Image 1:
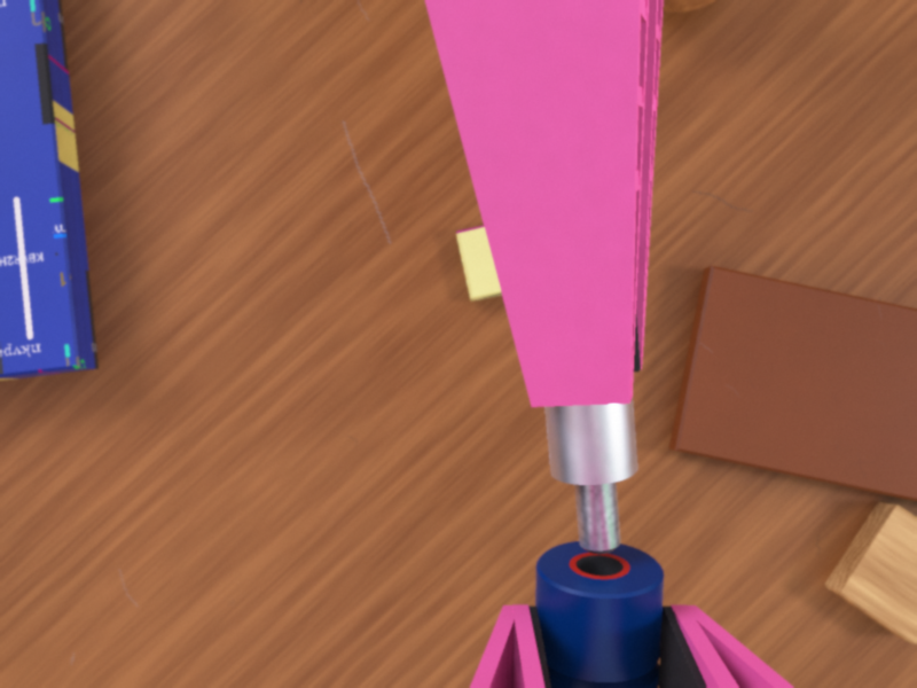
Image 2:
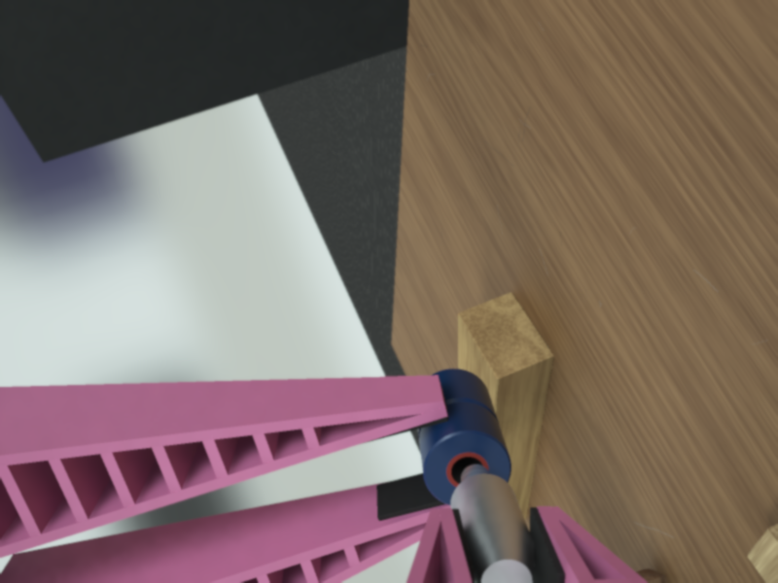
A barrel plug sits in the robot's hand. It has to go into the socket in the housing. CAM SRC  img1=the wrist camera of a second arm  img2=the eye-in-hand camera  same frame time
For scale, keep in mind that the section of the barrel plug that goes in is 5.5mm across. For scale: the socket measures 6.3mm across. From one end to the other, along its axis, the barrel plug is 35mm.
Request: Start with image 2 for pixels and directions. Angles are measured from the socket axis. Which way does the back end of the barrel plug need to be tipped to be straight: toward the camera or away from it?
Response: The back end needs to be tipped away from the camera.
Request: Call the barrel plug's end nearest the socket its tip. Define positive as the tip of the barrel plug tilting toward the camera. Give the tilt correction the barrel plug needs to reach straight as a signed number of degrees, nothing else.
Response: 6
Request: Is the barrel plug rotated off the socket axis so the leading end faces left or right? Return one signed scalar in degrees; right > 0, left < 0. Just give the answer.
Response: -1
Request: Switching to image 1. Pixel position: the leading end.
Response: [600, 548]
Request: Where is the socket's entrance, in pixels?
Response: [599, 565]
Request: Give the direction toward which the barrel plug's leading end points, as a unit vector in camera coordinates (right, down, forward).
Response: [0.11, 0.98, 0.18]
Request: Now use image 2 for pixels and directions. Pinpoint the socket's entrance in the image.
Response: [467, 471]
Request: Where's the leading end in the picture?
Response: [475, 476]
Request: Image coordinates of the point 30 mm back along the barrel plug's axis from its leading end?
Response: [501, 564]
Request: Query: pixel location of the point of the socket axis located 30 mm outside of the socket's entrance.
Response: [490, 575]
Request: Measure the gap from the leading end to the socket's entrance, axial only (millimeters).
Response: 2 mm
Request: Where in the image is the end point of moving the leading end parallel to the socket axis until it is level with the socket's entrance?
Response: [473, 470]
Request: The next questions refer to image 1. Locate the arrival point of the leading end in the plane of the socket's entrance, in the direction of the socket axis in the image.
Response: [600, 561]
